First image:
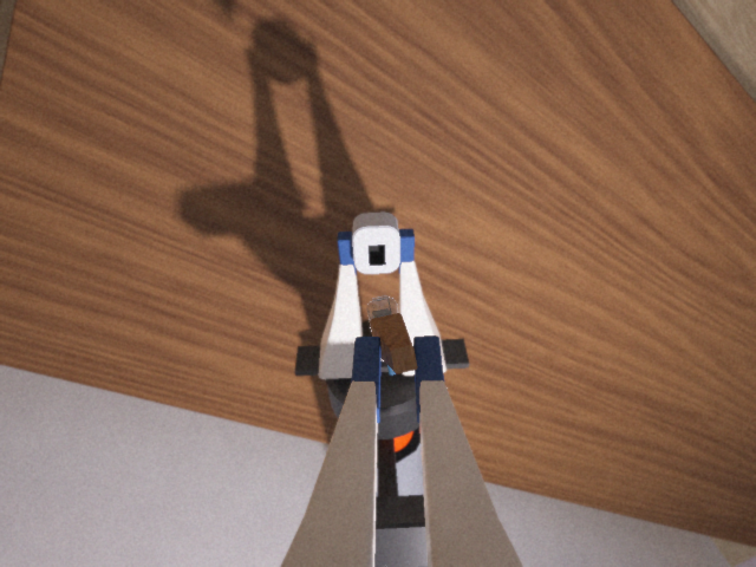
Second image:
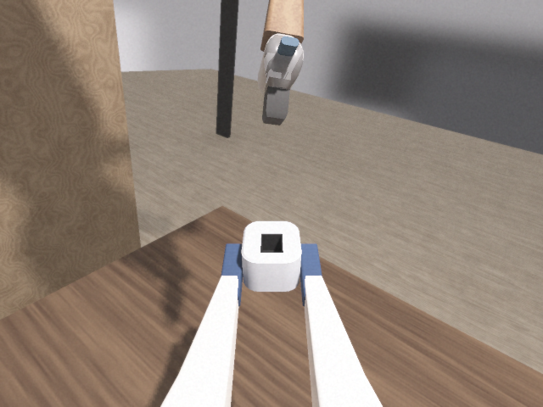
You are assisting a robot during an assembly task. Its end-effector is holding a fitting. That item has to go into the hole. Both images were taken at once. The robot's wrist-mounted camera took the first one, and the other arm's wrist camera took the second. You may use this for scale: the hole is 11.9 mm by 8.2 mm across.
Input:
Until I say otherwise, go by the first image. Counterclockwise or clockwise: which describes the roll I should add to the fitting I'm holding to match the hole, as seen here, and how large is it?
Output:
Clockwise, 7°.
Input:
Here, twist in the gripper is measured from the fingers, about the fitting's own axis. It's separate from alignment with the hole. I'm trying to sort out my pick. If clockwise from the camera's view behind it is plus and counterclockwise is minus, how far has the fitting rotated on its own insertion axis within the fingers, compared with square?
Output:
-10°
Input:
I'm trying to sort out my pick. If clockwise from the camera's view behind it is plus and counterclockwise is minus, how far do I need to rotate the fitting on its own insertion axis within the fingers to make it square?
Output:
10°
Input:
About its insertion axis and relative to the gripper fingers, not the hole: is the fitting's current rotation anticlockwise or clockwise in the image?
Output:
anticlockwise
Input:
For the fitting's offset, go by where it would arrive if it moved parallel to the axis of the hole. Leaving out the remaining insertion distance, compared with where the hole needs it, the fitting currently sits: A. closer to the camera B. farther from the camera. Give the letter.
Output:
B
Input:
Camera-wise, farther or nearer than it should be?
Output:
Farther
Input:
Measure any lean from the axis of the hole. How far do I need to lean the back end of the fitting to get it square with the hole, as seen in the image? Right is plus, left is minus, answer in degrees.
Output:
-6°
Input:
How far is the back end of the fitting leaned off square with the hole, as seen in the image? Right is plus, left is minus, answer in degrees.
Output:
6°
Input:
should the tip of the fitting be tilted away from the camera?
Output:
no
